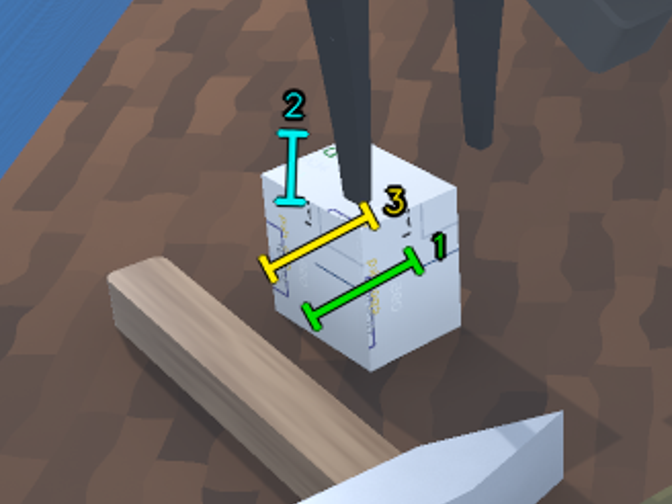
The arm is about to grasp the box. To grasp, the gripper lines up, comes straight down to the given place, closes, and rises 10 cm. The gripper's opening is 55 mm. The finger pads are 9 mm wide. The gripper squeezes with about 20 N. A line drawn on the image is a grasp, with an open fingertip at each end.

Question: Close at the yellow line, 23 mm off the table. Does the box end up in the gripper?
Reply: Yes.
